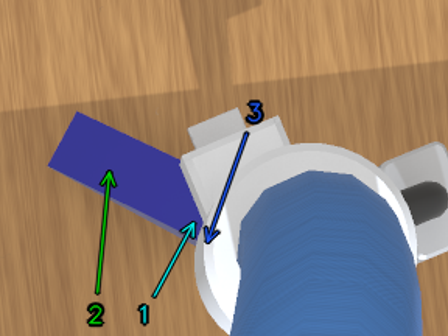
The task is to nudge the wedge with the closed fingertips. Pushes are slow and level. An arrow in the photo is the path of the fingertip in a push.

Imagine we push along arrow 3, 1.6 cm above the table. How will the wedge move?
It slides, and turns clockwise by about 35° (seen from above).

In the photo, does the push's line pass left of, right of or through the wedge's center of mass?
Right of it

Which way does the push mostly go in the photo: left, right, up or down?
down

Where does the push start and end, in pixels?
From (246, 133) to (207, 241)
